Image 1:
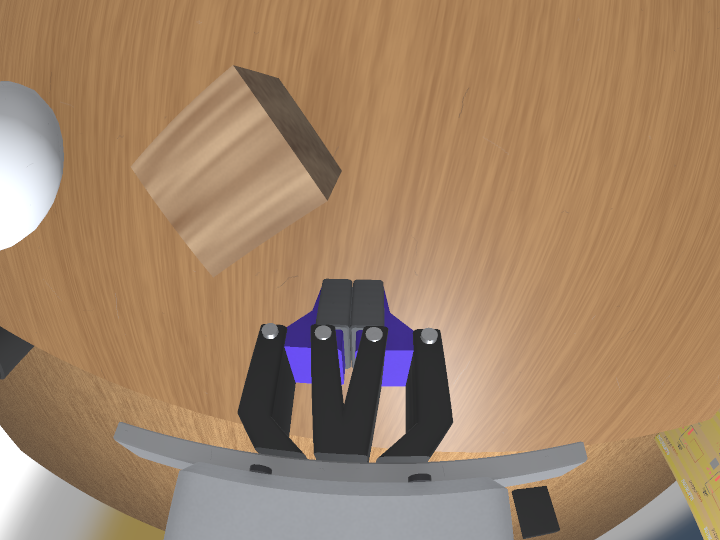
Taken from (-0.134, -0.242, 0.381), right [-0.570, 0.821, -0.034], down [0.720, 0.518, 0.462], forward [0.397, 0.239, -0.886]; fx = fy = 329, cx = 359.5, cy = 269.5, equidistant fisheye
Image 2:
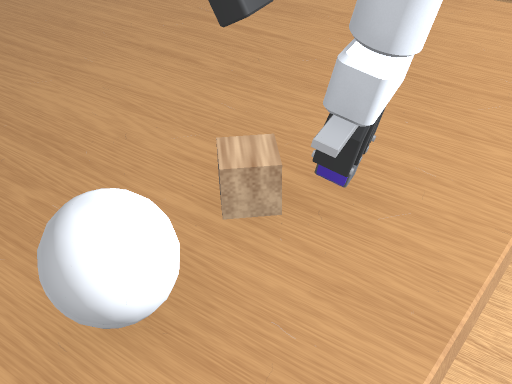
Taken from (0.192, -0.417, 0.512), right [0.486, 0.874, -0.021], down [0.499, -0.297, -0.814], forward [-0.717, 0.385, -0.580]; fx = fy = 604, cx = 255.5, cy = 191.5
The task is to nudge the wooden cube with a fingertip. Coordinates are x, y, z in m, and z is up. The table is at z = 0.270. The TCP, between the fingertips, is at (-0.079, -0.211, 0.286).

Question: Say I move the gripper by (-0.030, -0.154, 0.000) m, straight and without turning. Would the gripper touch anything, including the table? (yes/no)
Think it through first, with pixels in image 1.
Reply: Path of the gripper's tip: (353, 303) to (65, 33)
Height above the table: 0.016 m to 0.016 m
After 0.021 m, a finger hits the wooden cube at (213, 277).
Answer: yes

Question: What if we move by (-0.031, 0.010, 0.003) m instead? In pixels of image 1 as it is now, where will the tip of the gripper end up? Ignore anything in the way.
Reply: (436, 255)

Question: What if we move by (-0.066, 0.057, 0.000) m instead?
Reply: (585, 252)
